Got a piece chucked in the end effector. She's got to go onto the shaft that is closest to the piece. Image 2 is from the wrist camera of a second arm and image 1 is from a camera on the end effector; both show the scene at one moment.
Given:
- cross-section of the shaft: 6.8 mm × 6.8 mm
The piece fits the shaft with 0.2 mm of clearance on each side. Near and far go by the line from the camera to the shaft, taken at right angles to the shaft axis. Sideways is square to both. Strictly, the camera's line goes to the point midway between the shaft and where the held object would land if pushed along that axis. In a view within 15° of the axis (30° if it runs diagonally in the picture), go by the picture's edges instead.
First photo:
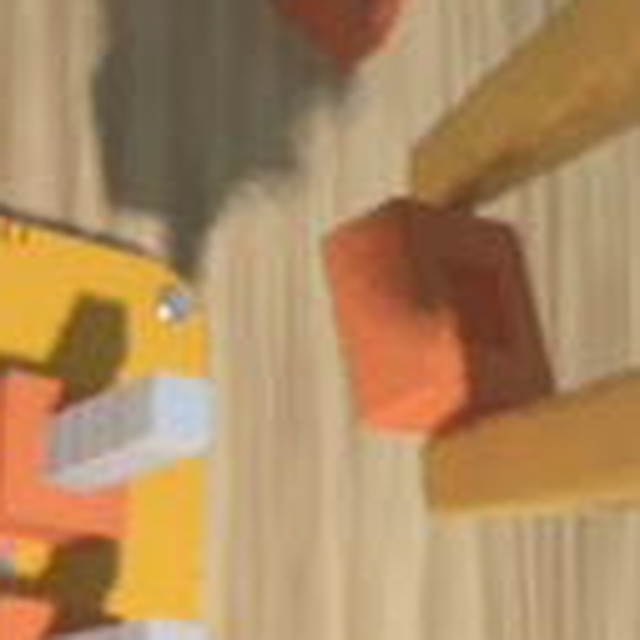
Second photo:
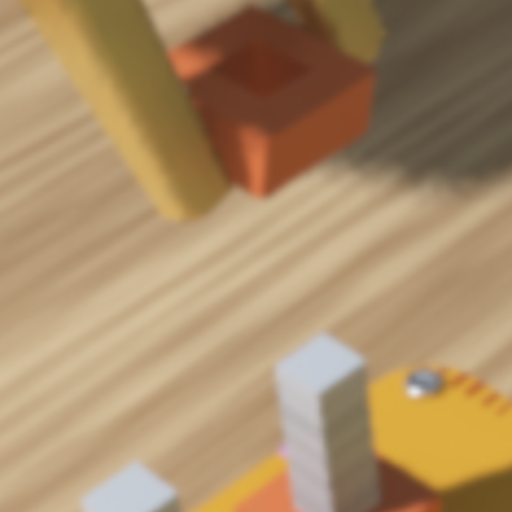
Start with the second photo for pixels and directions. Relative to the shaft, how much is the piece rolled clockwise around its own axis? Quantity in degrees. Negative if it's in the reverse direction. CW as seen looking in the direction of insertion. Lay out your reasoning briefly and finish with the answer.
Across its leading end, its midline runs from x=191, y=97 to x=318, y=167
Matched to the shaft, that would run from x=200, y=92 to x=309, y=172
So it's rolled about 9° counterclockwise
Answer: -9

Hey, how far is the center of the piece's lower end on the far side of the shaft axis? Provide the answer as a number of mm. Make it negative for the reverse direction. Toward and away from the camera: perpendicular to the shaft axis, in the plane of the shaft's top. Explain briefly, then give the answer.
The second photo: leading end at x=254, y=131, shaft at x=320, y=363
The first photo: leading end at x=400, y=343, shaft at x=182, y=407
Let g be the gap along the axis, d the offset away from the second photo's camera, and s the offset to the right in the second photo
s ≈ -3.8 mm
In the second photo it looks 23.6 mm out along the axis: 0.75 g + 0.66 d + 0.01 s = 23.6
In the first photo it looks 2.0 mm across the axis (down is positive): -0.91 d - 0.41 s = 2.0
Solving: g = 31.9 mm, d = -0.5 mm
Answer: -0.5

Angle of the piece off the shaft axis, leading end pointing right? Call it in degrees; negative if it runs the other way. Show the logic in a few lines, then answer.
Leading end at x=254, y=131
10 mm back along its center line: x=262, y=49
If it were straight, that would be at x=243, y=50
The difference has a component of 18.7 px right
At about 10.4 px/mm, that's 18.7 / 10.4 = 1.8 mm
Its tail end leans asin(1.8 / 10) = 10° that way, so its leading end points left
Answer: -10
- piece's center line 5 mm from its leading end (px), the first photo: x=449, y=318
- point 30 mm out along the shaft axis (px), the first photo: x=398, y=317
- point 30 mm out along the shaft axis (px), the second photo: x=293, y=140
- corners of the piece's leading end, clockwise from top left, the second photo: x=134, y=131, x=246, y=64, x=370, y=131, x=263, y=204
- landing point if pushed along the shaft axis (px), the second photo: x=285, y=372
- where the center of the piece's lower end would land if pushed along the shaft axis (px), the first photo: x=166, y=436

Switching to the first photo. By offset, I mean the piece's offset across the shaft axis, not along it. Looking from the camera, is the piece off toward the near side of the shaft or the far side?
Near side

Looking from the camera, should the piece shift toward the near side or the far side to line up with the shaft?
Far side
